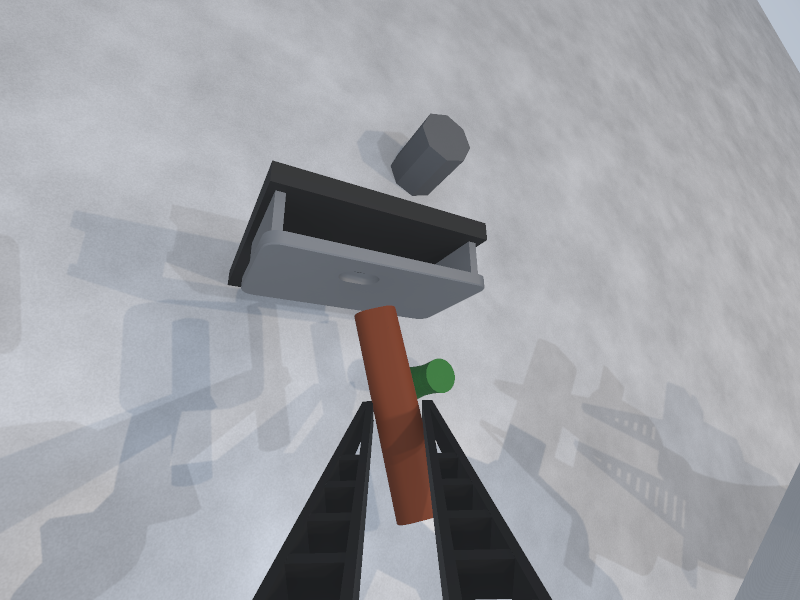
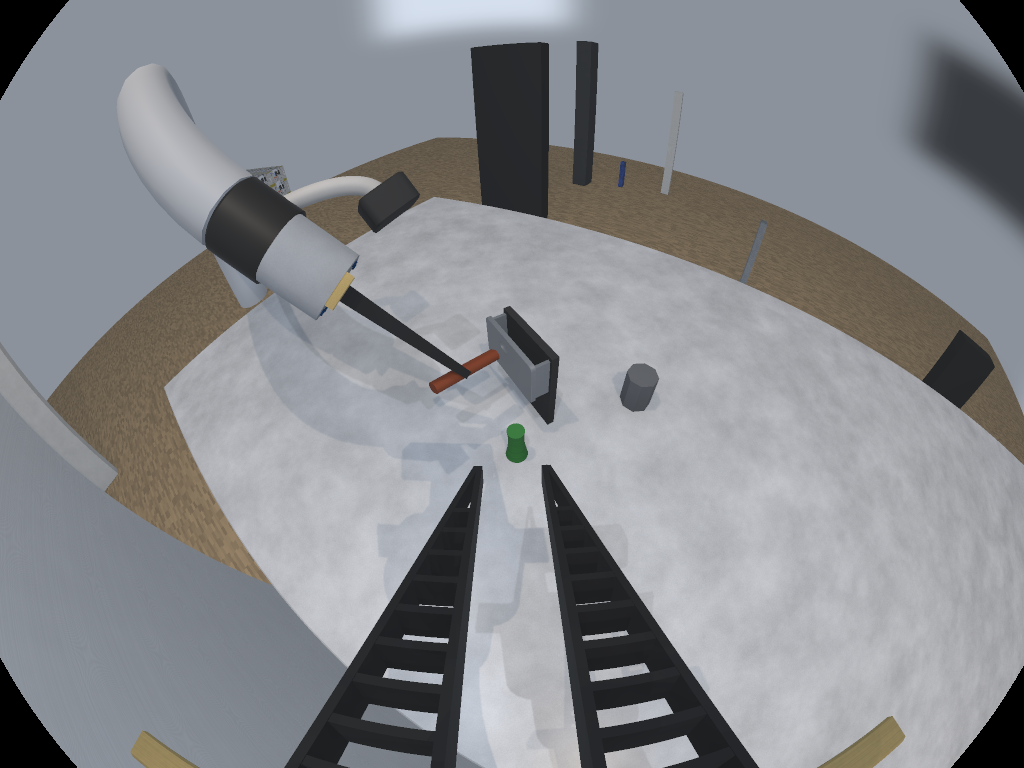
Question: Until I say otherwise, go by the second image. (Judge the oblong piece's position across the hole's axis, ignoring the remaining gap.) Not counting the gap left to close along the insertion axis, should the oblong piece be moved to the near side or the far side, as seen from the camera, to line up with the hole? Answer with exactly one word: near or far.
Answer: far

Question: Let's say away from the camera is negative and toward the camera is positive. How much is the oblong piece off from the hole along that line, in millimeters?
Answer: +4.6 mm

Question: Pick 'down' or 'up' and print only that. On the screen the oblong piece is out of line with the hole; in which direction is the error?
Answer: down

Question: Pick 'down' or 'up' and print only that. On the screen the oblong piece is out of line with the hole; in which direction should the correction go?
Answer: up

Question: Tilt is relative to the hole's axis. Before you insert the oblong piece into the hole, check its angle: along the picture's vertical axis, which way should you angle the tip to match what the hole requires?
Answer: Down

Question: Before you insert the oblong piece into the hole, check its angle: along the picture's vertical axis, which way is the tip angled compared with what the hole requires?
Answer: Up

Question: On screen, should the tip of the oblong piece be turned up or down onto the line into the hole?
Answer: down

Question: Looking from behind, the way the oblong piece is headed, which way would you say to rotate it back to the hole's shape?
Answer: Clockwise.

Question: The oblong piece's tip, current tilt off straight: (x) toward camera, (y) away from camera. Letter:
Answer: y

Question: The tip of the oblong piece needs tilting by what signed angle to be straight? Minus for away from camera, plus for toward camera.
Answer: +11°

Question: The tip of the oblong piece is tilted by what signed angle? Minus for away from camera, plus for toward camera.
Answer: -11°
